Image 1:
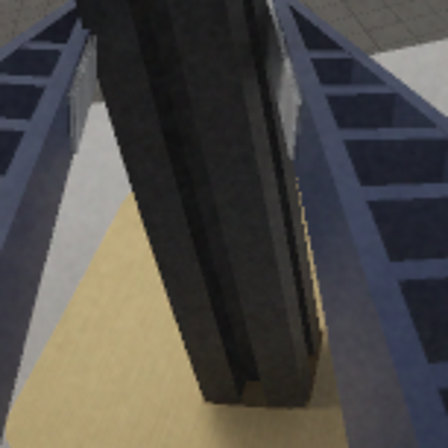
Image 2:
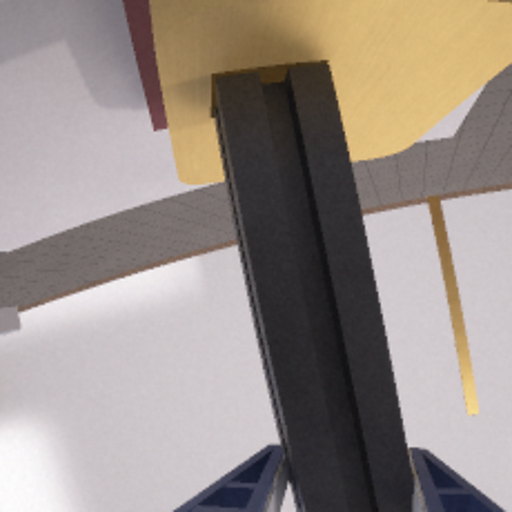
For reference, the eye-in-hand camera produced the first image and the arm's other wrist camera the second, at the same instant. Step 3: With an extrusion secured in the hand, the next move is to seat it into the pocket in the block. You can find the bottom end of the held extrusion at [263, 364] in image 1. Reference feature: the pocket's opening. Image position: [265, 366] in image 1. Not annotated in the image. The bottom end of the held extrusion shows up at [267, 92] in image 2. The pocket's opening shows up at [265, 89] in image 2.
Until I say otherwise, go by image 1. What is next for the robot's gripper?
It's lined up and straight, so push it straight in.
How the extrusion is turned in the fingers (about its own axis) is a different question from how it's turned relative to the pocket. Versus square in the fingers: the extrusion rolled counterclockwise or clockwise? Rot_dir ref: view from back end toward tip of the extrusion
Clockwise
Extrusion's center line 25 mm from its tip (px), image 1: [244, 285]
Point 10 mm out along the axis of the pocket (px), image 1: [258, 337]
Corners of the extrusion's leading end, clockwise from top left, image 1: [226, 325], [320, 329], [305, 407], [203, 399]
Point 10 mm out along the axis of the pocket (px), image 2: [274, 136]
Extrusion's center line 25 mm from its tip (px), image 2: [291, 214]
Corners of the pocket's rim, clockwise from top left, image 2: [212, 73], [329, 59], [308, 104], [210, 118]
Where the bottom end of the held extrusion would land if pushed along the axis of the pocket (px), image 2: [266, 89]
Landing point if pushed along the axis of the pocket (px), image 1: [264, 366]
